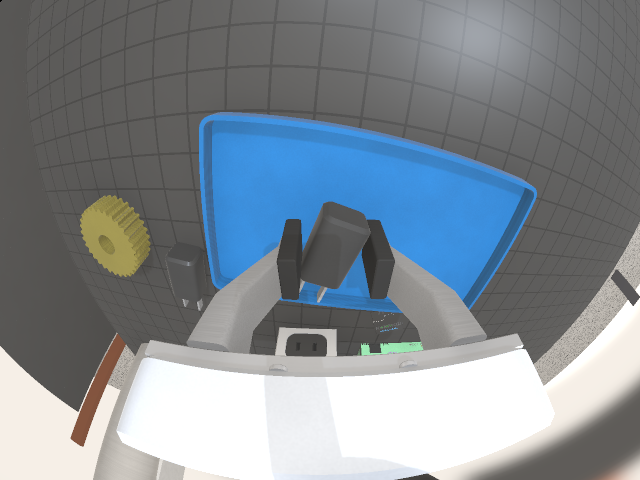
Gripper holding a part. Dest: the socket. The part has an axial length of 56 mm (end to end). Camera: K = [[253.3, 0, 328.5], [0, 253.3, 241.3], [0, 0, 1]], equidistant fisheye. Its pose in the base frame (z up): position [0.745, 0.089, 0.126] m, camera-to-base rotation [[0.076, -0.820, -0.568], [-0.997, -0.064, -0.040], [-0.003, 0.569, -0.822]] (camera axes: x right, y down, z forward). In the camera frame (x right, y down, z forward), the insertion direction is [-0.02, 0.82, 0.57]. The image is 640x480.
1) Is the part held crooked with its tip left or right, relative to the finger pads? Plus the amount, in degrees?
21.0 degrees left
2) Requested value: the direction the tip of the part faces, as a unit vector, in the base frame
[-0.95, 0.31, 0.03]
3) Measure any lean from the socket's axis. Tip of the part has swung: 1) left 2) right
1
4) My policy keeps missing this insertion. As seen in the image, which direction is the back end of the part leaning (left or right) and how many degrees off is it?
Right, 21.0 degrees
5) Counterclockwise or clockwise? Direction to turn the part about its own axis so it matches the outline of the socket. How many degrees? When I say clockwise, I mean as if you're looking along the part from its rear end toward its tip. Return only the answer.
1.6 degrees clockwise
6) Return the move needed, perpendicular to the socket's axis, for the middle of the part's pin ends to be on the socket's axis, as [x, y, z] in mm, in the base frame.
[-0.2, 3.7, -4.7]
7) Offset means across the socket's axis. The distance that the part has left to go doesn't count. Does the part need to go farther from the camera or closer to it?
Farther from the camera, by 5.1 mm.
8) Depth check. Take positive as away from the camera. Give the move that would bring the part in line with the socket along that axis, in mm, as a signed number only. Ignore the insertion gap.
+5.1
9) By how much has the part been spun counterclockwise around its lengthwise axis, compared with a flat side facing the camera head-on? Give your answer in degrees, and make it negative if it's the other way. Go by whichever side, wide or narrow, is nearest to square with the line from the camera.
16.8
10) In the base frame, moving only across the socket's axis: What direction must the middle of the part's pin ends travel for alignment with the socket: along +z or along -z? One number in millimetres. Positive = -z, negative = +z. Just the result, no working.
4.7
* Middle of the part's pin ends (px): [307, 296]
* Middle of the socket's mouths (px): [306, 346]
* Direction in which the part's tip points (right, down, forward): [-0.38, 0.78, 0.50]
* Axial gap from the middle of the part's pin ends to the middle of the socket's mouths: 62.8 mm
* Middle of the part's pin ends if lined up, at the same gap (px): [301, 290]
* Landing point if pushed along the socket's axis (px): [310, 351]
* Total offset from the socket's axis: 6.0 mm
